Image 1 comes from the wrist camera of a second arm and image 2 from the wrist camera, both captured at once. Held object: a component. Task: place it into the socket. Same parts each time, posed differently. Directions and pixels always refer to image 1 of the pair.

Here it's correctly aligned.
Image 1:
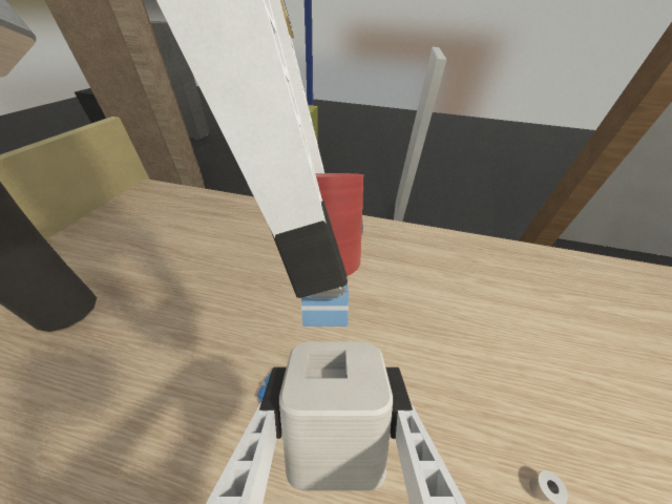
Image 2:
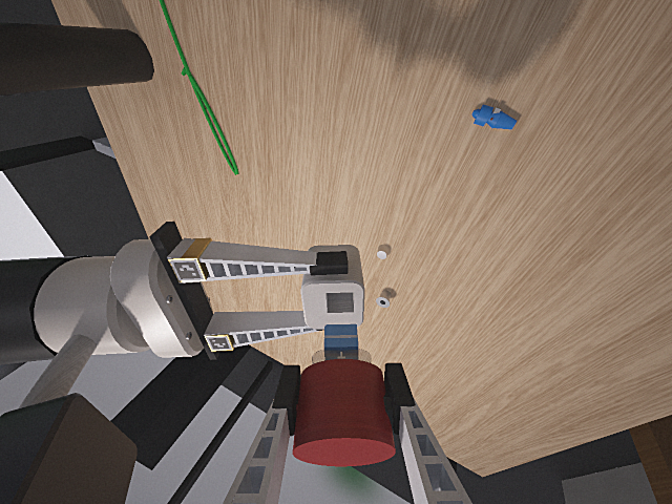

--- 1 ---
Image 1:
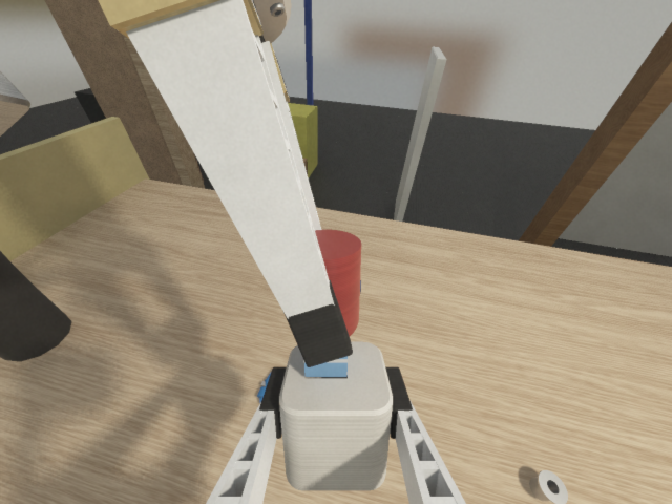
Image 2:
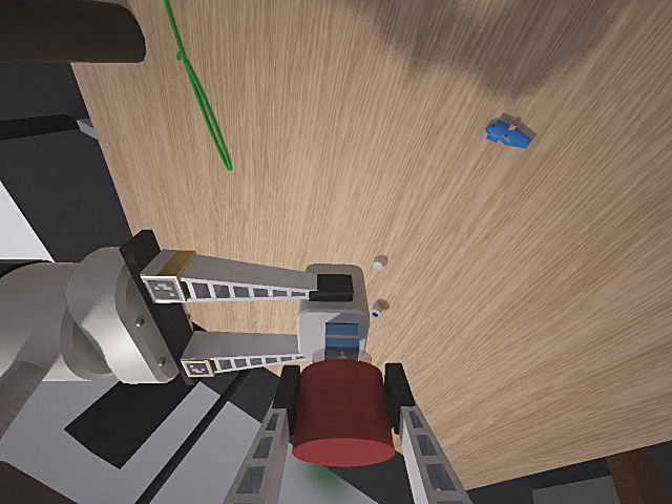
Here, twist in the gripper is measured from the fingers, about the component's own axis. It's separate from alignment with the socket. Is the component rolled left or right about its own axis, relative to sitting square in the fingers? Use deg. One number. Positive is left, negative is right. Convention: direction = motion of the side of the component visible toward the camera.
4

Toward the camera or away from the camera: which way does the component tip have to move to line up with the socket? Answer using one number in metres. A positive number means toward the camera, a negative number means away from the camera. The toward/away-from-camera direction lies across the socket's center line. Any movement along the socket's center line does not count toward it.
0.000

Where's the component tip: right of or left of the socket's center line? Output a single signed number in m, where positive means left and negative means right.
0.000

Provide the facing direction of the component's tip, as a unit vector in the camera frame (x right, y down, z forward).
[0.00, 0.95, 0.32]

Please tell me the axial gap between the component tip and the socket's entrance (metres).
0.000 m

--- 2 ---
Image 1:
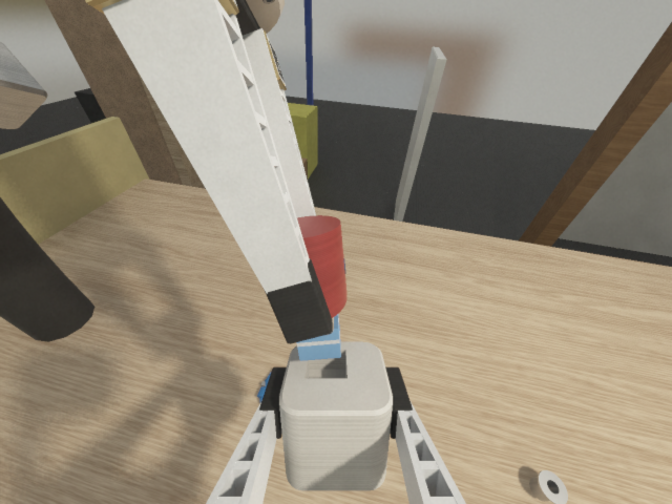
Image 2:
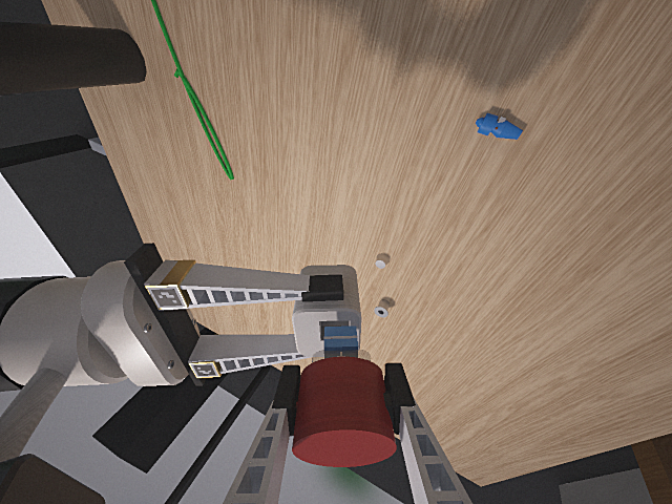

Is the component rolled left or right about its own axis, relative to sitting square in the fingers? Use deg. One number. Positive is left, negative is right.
0

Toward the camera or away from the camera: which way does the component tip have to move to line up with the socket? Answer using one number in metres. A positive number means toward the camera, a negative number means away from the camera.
0.004

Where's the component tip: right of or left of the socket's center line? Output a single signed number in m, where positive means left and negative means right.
0.002

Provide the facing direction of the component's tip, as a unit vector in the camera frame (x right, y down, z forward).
[0.09, 0.95, 0.31]

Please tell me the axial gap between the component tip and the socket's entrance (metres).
0.006 m

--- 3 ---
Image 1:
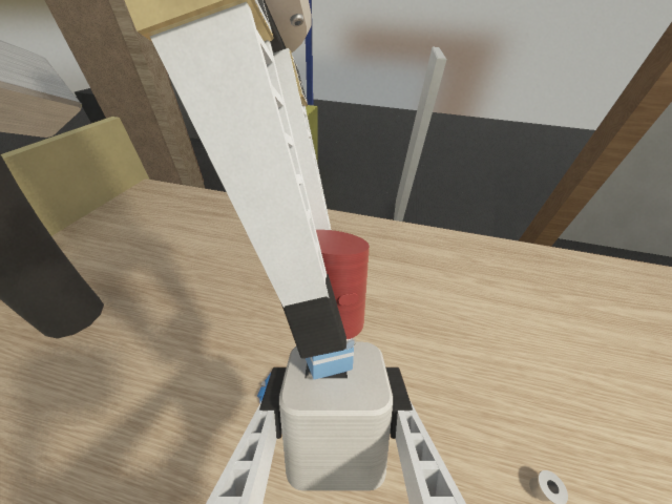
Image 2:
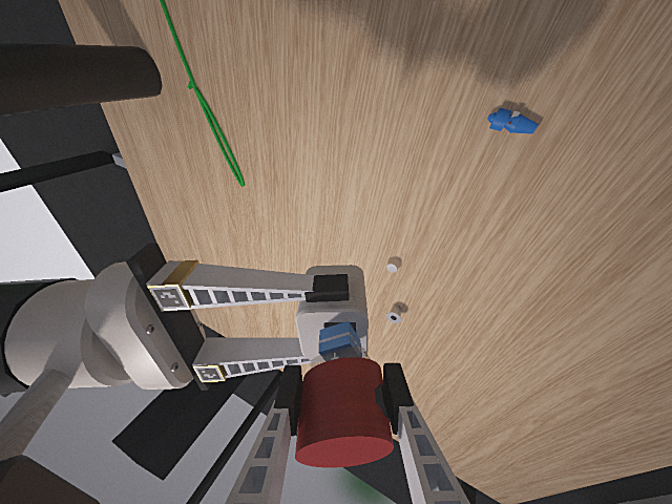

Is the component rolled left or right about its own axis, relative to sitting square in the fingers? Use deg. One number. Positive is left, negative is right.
-23

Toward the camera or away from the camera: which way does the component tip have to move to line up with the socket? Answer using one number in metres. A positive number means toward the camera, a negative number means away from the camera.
0.000

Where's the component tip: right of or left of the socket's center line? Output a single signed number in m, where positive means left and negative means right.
0.000

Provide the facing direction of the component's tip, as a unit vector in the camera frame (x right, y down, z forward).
[-0.03, 0.96, 0.28]

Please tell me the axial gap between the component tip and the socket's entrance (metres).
0.001 m
